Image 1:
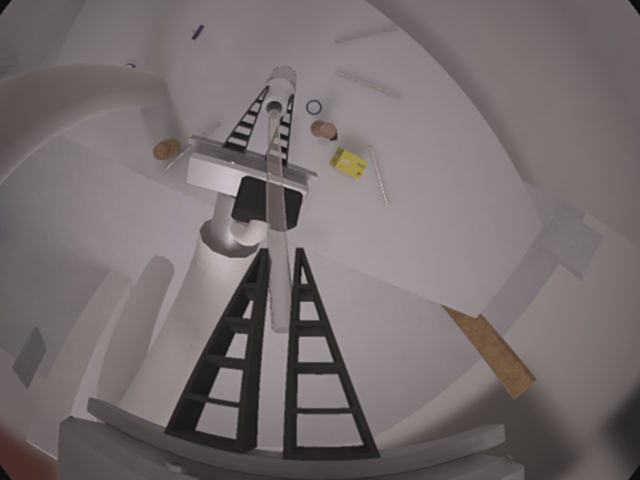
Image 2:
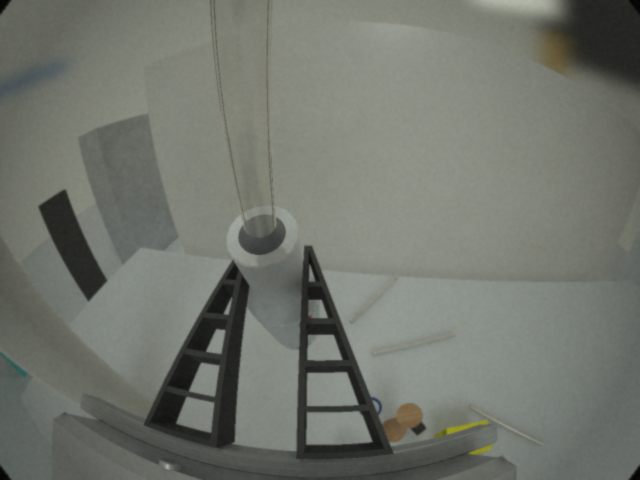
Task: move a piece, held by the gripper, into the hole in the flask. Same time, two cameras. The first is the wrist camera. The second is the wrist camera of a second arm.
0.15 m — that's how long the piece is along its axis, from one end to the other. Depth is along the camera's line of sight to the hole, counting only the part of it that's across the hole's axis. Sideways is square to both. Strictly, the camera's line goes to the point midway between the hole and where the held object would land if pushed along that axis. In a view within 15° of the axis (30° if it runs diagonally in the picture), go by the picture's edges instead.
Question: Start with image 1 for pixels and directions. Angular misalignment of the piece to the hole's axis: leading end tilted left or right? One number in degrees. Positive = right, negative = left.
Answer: -5.3

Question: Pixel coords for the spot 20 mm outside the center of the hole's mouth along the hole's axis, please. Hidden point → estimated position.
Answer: (271, 118)

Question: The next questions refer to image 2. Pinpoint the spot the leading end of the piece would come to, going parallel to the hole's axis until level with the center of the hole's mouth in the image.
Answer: (265, 239)

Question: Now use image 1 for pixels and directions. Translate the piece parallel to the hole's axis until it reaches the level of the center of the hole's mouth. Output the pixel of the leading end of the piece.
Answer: (274, 110)

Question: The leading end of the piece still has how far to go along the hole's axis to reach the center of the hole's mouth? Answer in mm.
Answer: 6.7 mm

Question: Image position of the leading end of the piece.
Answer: (273, 113)

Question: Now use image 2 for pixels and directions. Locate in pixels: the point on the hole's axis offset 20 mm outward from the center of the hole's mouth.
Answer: (243, 173)

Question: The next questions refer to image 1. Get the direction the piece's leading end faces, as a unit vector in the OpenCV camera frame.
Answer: [-0.15, -0.78, 0.60]

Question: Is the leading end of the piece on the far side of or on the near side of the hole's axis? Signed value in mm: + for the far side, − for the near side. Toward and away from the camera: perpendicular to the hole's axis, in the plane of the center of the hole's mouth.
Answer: 2.0

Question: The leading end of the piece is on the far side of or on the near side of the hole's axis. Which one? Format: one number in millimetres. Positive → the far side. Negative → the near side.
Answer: 2.0

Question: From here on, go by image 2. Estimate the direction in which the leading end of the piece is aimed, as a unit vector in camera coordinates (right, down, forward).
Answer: [-0.10, 0.55, 0.83]

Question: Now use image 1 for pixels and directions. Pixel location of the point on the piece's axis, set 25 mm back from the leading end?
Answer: (273, 128)

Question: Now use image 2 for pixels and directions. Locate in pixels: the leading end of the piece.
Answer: (259, 223)

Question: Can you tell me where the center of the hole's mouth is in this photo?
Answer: (261, 233)

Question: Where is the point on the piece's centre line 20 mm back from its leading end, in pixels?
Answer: (249, 149)

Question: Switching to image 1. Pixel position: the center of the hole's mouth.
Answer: (274, 108)
